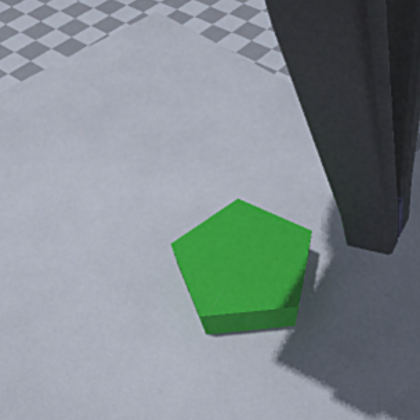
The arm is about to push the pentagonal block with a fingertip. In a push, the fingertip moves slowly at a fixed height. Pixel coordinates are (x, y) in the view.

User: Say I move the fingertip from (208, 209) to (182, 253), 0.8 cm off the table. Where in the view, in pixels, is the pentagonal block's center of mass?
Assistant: (244, 267)

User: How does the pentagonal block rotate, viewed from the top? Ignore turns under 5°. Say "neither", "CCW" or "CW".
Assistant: CCW
